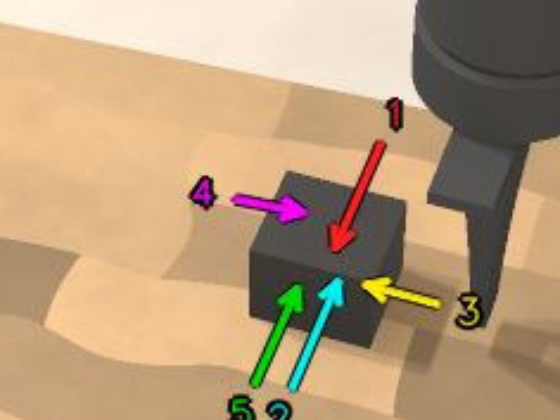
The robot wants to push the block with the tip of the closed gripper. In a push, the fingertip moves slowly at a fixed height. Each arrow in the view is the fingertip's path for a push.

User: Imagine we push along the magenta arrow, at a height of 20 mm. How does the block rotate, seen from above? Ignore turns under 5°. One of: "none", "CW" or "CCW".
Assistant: CW

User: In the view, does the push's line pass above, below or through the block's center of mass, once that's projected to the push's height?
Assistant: Above it
